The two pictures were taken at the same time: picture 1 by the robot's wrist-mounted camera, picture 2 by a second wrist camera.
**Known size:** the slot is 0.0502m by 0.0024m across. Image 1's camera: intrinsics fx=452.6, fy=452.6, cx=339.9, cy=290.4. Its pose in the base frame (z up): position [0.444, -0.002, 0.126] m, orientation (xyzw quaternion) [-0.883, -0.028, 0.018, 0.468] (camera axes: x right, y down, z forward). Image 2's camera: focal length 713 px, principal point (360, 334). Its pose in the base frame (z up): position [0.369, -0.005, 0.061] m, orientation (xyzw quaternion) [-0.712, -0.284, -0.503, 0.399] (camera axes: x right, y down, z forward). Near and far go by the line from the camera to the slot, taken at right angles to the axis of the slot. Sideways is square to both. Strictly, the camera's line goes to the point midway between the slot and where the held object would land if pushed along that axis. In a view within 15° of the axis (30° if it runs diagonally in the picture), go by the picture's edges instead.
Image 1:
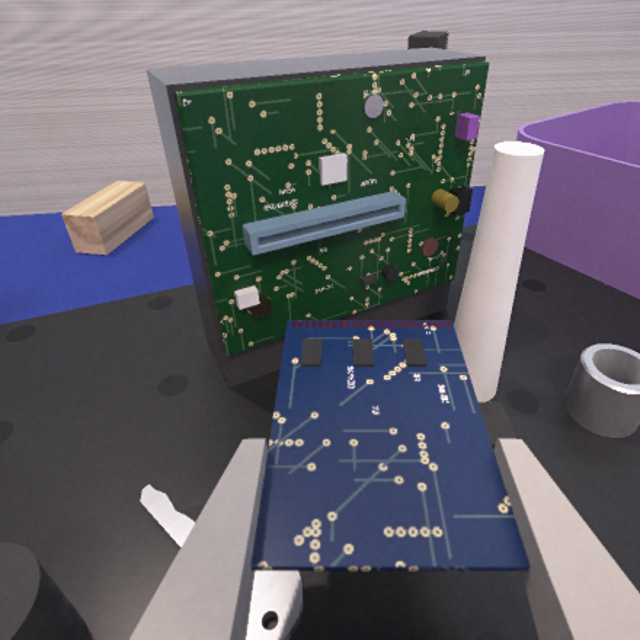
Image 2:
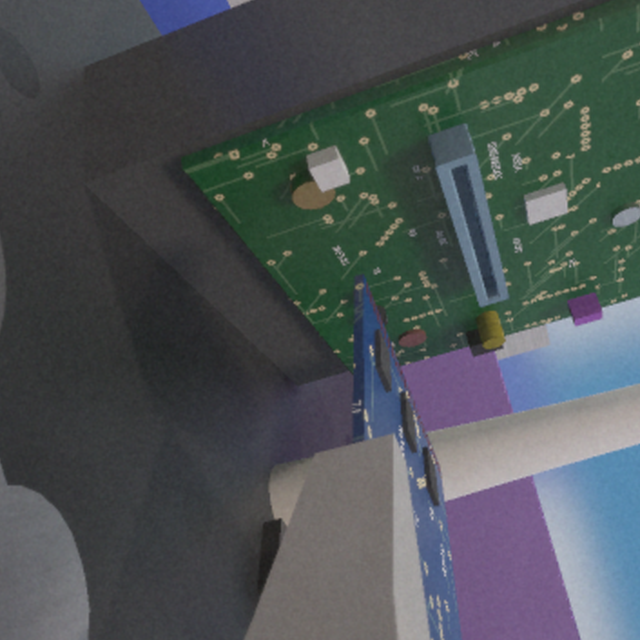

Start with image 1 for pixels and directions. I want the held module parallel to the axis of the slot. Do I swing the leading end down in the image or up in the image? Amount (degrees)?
23° down
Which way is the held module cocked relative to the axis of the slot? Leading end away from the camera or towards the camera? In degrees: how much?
18° away
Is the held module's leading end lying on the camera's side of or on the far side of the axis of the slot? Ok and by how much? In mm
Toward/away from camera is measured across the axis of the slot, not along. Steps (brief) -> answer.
Image 1: leading end at (369, 321), slot at (334, 224)
Image 2: leading end at (401, 380), slot at (478, 243)
Let g be the gap along the axis, d the offset away from image 1's camera, and s the offset downward in image 1
s ≈ 14.4 mm
In image 1 it looks 26.6 mm out along the axis: 0.6 g + 0.8 d - 0.07 s = 26.6
In image 2 it looks 20.2 mm out along the axis: 0.85 g + 0.33 d - 0.42 s = 20.2
Solving: g = 24.7 mm, d = 16.0 mm
So: 16.0 mm to the far side
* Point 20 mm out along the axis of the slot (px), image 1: (366, 251)
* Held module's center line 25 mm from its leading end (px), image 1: (374, 383)
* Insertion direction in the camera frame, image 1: [-0.48, -0.49, 0.73]
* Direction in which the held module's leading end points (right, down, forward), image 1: [0.00, -0.58, 0.82]
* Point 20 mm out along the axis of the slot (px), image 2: (504, 328)
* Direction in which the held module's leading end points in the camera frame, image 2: [0.00, -0.58, 0.82]
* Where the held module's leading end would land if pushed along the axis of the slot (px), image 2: (377, 271)
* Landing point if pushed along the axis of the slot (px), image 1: (331, 282)
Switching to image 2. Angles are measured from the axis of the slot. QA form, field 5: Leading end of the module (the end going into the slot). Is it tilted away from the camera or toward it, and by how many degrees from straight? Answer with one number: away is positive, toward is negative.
28°
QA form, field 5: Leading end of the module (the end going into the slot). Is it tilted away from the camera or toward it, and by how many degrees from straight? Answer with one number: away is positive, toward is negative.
28°
